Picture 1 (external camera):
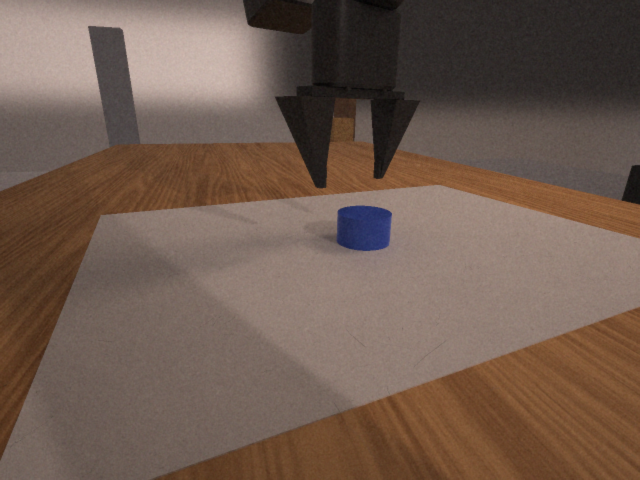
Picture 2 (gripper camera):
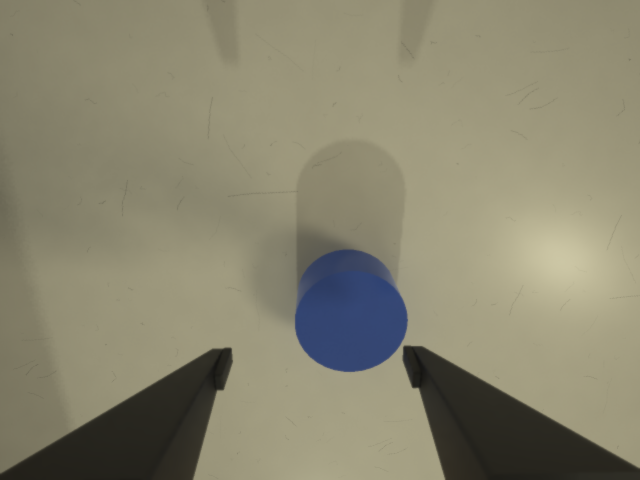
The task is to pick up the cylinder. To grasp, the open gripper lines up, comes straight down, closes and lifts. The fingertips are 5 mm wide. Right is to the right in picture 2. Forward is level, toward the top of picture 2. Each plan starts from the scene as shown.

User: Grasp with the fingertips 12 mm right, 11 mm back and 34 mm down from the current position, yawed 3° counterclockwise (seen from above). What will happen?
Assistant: It's held firmly, and lifts cleanly.

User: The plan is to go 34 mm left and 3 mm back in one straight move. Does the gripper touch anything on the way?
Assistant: No

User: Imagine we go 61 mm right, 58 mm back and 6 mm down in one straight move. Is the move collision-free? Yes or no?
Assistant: Yes

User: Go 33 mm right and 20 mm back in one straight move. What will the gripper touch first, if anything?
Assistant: Nothing

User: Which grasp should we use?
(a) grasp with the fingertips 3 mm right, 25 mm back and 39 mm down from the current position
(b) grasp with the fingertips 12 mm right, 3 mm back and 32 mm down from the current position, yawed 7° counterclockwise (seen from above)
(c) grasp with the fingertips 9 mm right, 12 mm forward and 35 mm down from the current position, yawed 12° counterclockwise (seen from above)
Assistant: (b)

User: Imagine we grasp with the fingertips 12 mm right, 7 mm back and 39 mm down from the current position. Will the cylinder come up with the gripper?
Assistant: Yes

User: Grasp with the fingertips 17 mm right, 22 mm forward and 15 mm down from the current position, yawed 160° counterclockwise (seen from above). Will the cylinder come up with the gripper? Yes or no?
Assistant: No

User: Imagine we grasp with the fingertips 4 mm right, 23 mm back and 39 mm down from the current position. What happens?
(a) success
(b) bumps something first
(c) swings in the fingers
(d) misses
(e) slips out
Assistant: e

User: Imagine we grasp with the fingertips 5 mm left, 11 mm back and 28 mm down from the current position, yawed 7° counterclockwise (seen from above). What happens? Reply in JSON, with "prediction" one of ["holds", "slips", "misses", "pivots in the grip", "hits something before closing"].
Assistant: {"prediction": "hits something before closing"}

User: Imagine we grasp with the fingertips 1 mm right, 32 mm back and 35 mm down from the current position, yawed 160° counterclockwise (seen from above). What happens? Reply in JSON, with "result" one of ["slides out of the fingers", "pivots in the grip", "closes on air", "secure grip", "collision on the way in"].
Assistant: {"result": "closes on air"}

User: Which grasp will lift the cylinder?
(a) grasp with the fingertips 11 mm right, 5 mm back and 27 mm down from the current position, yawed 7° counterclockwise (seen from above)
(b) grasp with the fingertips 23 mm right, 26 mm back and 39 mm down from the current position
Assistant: (a)

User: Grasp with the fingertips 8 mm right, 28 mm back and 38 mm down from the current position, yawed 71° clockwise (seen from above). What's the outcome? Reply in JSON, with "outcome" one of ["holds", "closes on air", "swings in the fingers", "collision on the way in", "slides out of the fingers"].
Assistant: {"outcome": "collision on the way in"}

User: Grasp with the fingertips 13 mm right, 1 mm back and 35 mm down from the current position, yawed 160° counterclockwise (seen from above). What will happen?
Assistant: It's held firmly, and lifts cleanly.

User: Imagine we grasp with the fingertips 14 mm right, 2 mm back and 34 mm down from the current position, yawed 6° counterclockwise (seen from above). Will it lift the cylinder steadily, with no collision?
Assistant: Yes
